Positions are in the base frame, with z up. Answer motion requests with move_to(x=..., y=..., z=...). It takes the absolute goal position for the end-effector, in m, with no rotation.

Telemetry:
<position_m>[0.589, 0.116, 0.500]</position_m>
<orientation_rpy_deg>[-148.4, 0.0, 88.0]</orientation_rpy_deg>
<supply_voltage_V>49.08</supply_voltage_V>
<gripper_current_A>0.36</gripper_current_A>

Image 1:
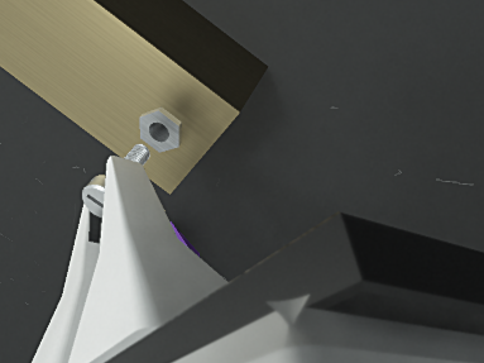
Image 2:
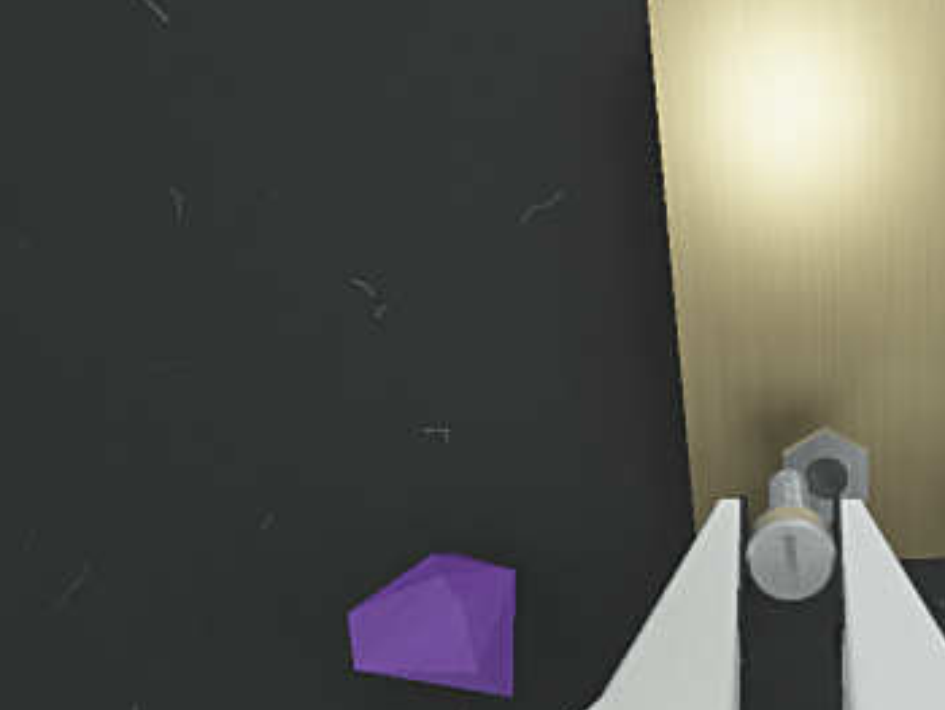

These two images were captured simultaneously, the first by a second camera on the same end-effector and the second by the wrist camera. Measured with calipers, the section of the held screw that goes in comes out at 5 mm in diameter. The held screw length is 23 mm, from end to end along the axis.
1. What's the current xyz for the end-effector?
[0.589, 0.116, 0.500]

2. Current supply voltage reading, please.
49.08 V

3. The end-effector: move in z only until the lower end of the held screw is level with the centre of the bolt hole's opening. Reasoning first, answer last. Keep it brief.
Now at [0.589, 0.116, 0.500]
Move by [0.000, 0.000, -0.004]
x: 0.589 + 0.000 = 0.589
y: 0.116 + 0.000 = 0.116
z: 0.500 - 0.004 = 0.496
Answer: move_to(x=0.589, y=0.116, z=0.496)
